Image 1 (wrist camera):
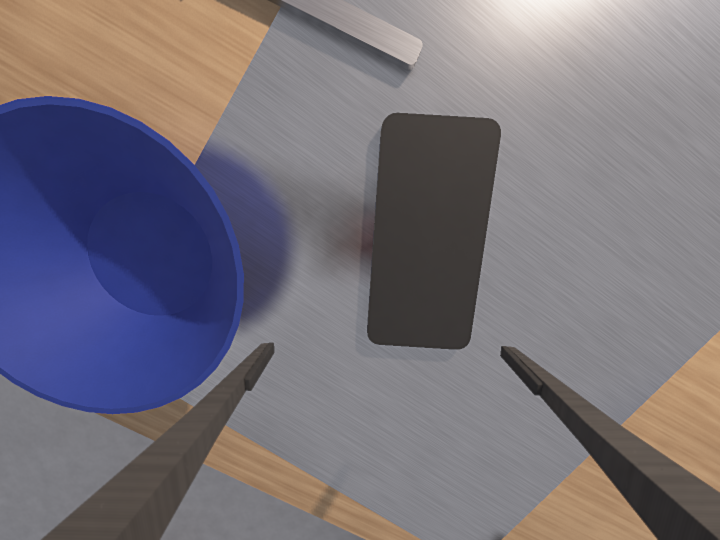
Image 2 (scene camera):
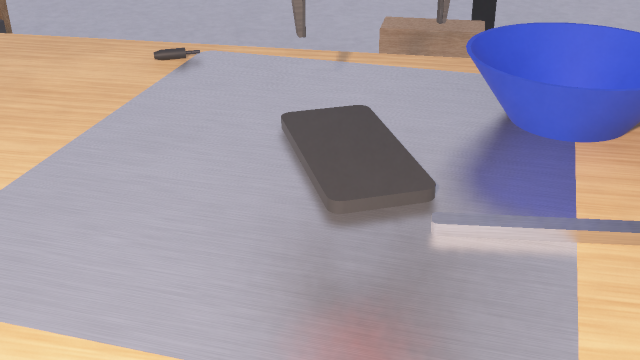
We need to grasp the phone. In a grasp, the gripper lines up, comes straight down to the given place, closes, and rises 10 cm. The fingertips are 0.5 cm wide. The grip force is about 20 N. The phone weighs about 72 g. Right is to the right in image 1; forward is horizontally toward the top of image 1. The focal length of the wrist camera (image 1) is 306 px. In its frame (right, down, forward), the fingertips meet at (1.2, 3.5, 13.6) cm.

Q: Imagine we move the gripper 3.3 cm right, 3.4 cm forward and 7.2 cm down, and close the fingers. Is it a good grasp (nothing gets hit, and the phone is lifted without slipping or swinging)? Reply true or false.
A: true

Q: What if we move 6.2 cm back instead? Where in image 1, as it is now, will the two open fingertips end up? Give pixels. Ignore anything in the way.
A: (282, 464) and (487, 469)

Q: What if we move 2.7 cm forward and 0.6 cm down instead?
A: (274, 285) and (500, 288)

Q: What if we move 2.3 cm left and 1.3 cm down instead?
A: (236, 334) and (441, 337)

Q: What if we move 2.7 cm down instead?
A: (289, 323) and (478, 326)

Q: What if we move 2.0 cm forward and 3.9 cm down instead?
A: (292, 282) and (473, 284)

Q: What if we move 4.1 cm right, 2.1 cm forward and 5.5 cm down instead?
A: (365, 274) and (533, 276)

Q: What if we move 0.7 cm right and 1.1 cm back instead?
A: (290, 370) and (512, 373)

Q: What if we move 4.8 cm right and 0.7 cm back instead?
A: (381, 362) and (607, 365)
